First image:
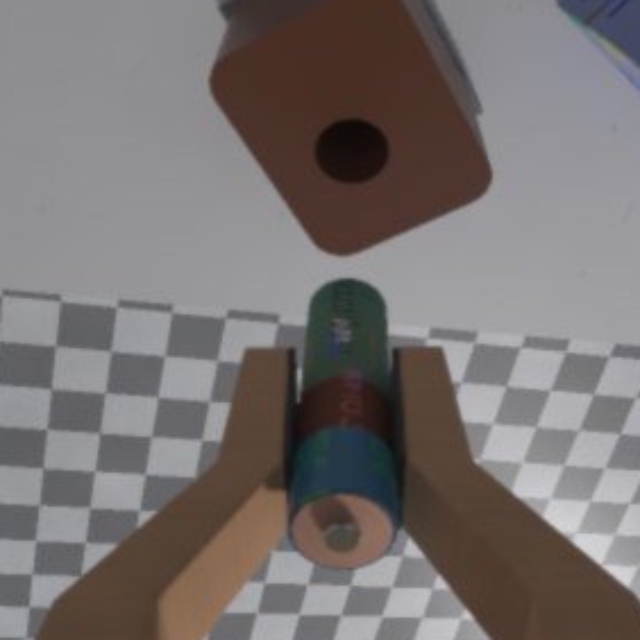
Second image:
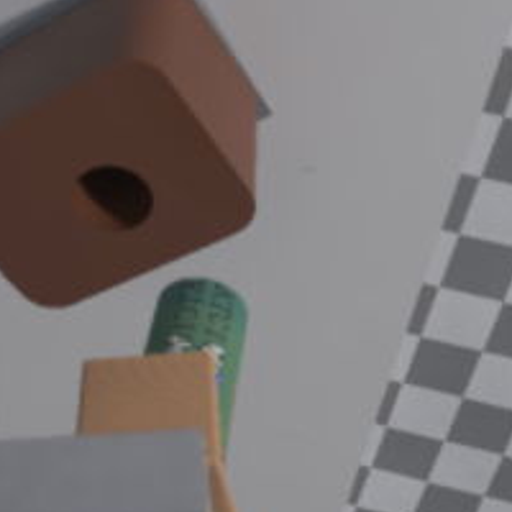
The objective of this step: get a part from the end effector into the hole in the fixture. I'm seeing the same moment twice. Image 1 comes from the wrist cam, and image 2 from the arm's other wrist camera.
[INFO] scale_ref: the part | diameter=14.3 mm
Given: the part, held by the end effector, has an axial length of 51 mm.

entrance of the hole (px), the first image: (351, 151)
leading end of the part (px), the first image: (347, 310)
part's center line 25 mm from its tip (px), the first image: (345, 402)
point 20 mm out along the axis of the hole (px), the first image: (352, 206)
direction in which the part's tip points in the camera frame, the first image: [0.02, -0.41, 0.91]
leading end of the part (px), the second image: (202, 309)
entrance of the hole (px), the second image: (112, 199)
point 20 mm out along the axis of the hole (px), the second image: (96, 273)
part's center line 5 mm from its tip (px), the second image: (197, 332)
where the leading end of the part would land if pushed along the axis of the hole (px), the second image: (210, 201)
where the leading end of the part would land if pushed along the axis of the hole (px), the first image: (347, 225)
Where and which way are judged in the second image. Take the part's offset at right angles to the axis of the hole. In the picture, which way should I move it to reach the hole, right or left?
left
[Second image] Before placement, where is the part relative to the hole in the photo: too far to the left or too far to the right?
It's too far to the right.
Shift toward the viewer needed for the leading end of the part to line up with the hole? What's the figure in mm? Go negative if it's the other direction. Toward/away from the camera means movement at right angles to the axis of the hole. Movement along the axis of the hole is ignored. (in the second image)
-3
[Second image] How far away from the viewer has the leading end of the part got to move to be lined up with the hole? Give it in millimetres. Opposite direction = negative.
3
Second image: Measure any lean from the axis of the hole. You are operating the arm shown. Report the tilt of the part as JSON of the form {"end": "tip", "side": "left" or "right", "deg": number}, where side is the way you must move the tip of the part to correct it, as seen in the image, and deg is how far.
{"end": "tip", "side": "left", "deg": 5}
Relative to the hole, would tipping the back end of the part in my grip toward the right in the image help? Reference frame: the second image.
Yes
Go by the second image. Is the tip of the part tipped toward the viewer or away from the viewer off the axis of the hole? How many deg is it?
2 degrees toward
